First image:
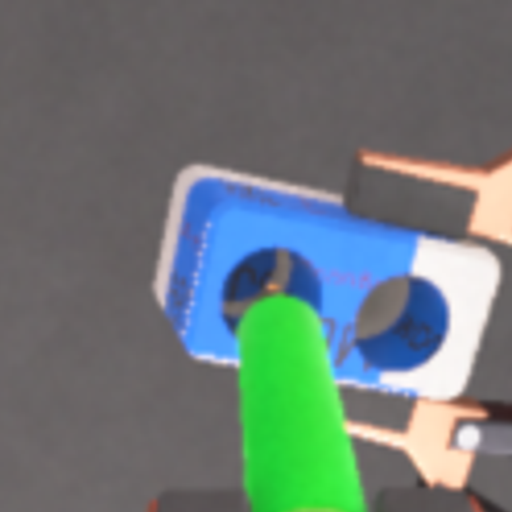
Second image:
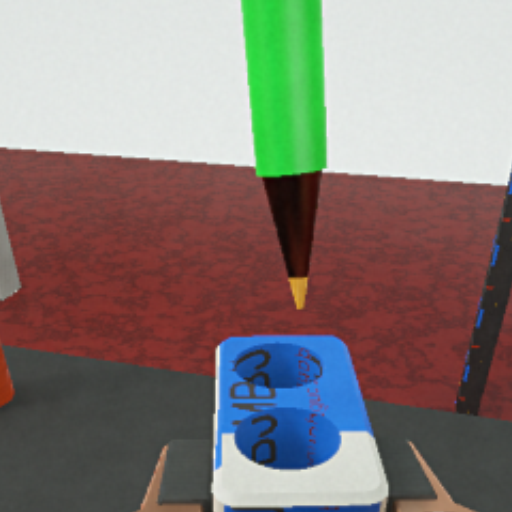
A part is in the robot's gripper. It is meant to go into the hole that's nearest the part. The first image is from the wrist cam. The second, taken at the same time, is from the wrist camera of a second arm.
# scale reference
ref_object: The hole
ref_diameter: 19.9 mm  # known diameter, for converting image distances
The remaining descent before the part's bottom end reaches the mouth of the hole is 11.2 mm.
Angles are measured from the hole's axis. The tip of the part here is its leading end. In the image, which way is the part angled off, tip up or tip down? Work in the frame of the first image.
Tip up
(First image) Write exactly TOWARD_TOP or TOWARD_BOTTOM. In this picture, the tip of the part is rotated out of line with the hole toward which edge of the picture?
TOWARD_TOP
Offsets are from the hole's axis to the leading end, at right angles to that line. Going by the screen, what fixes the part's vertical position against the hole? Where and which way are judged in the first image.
Bring it lower
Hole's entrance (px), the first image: (271, 300)
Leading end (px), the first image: (272, 288)
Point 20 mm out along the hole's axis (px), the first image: (298, 329)
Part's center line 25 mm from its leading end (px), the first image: (279, 335)
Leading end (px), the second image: (300, 307)
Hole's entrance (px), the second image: (278, 364)
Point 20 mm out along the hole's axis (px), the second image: (281, 274)
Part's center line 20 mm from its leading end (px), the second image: (293, 204)
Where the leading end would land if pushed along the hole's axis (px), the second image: (297, 356)
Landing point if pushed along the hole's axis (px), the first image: (258, 273)
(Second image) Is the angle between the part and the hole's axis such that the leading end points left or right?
Right
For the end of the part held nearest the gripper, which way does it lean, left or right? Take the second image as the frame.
left
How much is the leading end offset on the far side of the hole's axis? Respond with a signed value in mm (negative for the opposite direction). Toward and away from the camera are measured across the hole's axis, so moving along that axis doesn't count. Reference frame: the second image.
+4.0
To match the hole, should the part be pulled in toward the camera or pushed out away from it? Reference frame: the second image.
Pulled in
